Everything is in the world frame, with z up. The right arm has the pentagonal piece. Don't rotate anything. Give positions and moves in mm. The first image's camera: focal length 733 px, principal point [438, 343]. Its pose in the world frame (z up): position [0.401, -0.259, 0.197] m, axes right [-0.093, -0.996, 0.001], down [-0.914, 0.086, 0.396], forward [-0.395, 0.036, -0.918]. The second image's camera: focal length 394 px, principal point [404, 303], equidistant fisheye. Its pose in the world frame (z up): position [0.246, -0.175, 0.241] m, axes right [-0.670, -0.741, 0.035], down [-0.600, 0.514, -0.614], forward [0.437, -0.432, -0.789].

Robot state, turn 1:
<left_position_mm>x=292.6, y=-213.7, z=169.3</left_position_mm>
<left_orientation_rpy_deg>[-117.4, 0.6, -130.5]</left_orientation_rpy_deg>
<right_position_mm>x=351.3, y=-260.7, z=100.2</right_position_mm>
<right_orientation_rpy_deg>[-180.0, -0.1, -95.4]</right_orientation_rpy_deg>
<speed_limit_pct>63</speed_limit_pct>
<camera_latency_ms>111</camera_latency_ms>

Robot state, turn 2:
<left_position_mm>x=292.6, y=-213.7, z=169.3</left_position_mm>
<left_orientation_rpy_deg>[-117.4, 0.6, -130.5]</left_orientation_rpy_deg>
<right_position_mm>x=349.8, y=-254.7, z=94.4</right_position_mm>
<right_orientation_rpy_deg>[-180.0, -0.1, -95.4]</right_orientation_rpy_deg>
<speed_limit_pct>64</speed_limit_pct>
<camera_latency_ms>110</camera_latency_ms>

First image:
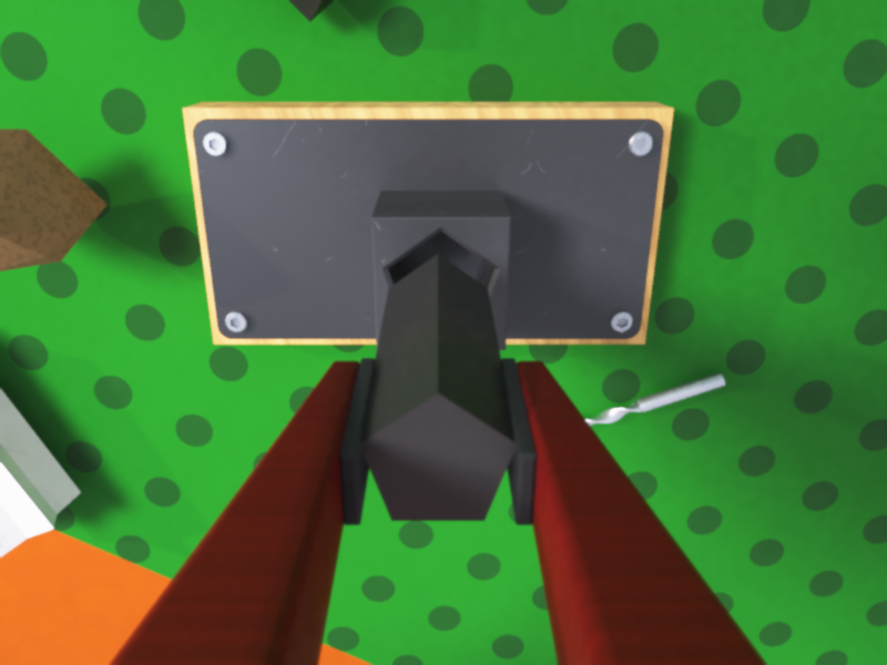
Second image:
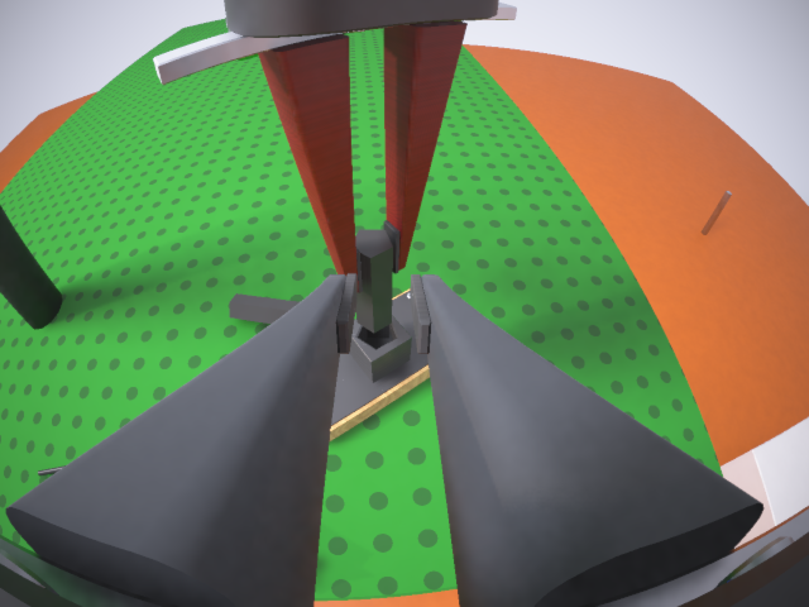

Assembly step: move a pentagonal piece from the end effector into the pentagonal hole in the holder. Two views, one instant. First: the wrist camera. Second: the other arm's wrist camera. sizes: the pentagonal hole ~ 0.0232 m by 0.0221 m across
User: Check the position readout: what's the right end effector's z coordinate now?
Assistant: 94.4
